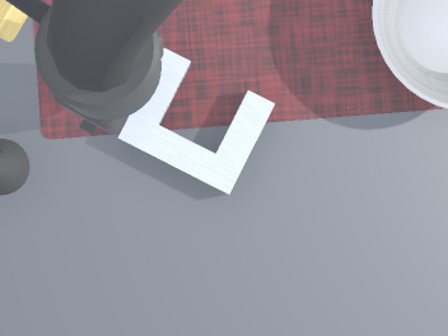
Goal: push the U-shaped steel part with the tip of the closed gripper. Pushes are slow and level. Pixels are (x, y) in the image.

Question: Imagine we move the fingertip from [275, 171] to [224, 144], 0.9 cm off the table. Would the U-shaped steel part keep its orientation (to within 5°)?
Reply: Yes.
